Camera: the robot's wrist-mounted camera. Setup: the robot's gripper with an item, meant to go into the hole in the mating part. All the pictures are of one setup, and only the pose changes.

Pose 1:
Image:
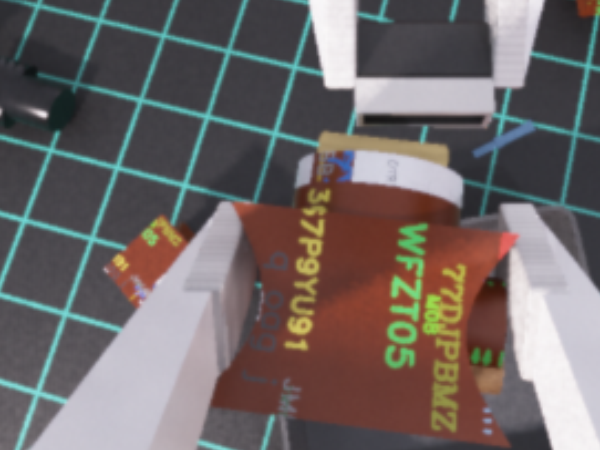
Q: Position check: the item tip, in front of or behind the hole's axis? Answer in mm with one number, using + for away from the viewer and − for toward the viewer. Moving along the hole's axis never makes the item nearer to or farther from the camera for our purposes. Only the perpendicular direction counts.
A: -10.2

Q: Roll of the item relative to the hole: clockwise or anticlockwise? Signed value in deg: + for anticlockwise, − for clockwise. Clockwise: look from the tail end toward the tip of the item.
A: 0

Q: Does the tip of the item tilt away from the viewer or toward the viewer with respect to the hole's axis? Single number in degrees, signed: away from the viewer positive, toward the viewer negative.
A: 0

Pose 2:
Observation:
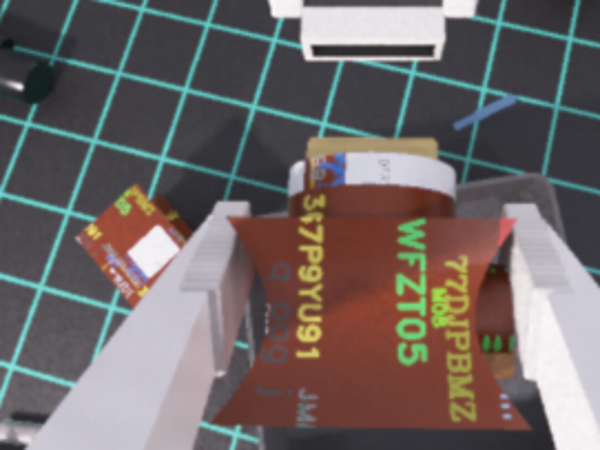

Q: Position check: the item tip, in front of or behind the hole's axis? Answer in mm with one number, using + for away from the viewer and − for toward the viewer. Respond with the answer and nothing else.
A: 0.0

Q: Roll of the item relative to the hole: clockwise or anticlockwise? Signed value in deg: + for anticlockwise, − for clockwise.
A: 0

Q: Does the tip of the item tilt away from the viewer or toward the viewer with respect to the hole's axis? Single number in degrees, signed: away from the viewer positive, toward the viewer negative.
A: 0

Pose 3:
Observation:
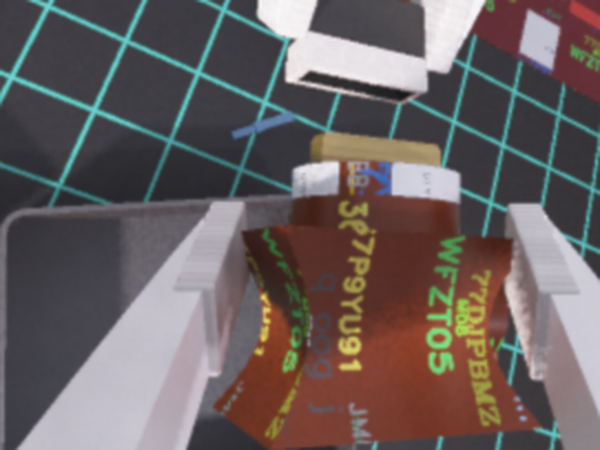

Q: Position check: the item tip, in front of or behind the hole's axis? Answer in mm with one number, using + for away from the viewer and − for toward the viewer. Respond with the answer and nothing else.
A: -9.5

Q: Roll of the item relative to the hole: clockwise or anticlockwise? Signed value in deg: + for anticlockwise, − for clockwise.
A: 3

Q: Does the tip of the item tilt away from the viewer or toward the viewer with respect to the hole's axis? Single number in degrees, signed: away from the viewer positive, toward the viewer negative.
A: -6

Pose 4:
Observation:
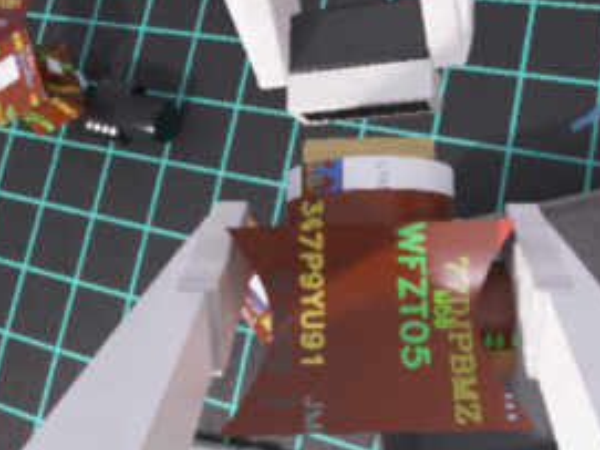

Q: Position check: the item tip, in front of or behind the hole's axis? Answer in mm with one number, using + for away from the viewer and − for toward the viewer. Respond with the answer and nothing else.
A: 2.2

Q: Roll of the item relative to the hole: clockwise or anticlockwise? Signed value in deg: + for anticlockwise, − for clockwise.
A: -16

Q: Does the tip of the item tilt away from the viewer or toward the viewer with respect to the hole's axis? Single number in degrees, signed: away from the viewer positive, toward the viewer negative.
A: -1

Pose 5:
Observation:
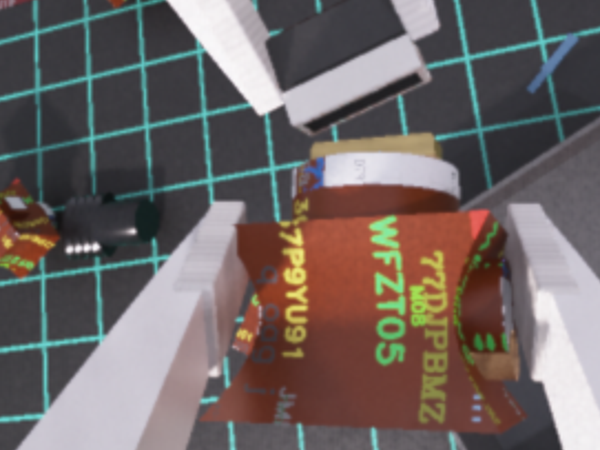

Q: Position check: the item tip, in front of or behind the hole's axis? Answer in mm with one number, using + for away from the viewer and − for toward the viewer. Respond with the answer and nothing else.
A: -2.3

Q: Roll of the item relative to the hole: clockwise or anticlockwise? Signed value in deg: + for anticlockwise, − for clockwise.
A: 1

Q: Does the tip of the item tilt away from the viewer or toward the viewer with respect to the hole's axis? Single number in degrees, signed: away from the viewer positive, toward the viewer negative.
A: 0

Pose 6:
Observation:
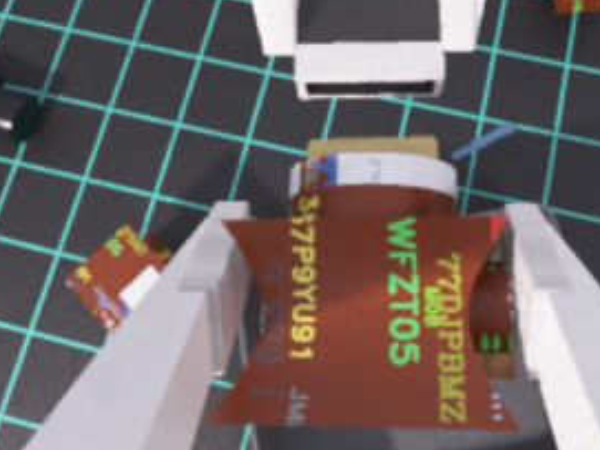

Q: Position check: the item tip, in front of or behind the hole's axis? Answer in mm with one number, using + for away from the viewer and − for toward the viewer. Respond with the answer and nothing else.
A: 3.4

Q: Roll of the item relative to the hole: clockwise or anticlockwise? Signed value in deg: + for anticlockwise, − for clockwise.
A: 7

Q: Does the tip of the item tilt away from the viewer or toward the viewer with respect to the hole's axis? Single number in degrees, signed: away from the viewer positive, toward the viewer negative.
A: -2

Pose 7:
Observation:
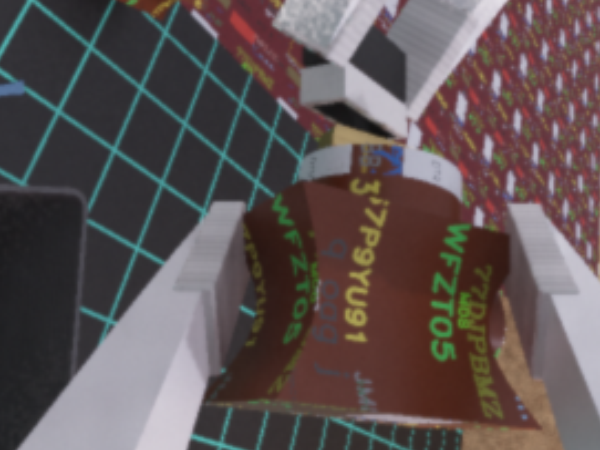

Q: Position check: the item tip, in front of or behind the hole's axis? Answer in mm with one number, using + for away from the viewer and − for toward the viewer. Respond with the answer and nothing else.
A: -3.2

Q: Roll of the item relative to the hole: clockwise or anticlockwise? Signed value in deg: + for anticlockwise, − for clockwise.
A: 32

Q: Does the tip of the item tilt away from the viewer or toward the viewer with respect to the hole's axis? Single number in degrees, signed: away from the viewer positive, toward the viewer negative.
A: 7

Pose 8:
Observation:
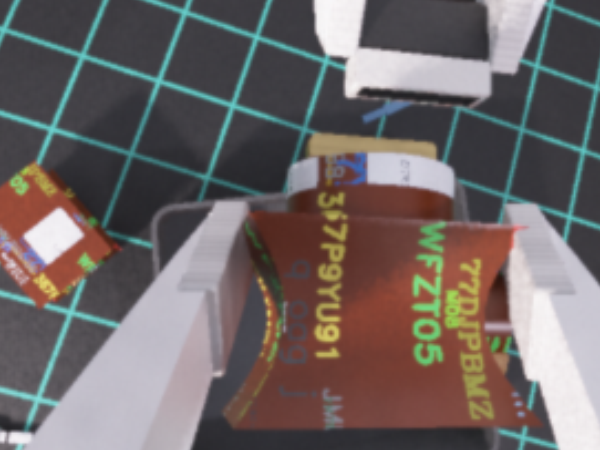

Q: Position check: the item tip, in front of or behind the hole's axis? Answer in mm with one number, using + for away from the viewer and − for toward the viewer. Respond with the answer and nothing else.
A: -6.8

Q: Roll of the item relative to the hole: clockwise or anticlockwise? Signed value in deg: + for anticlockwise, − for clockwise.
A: 1

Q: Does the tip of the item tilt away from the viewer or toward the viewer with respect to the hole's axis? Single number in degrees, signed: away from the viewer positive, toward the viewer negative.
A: 4
